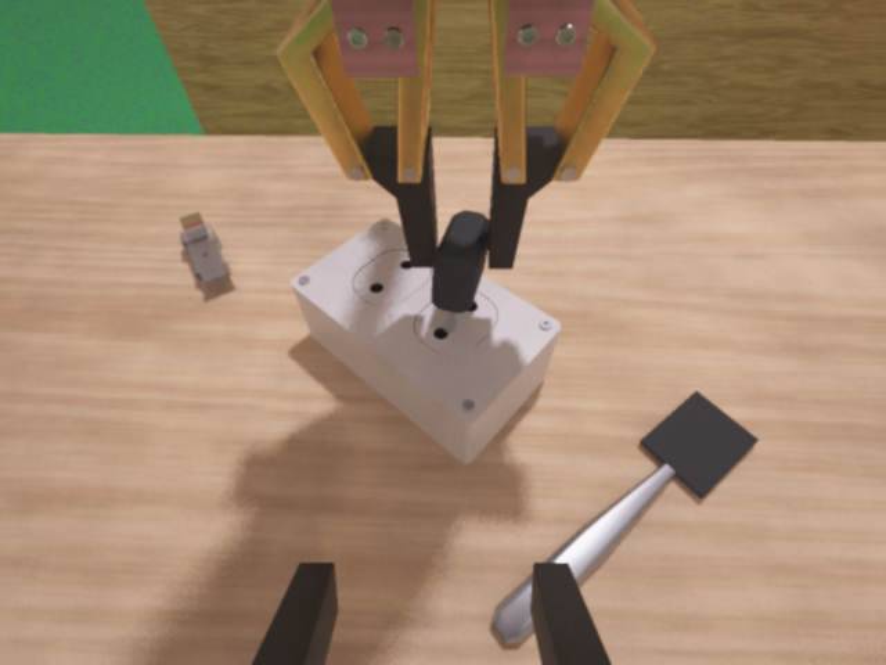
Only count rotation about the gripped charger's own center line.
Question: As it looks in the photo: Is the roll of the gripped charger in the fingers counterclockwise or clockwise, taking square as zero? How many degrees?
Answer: 12° clockwise
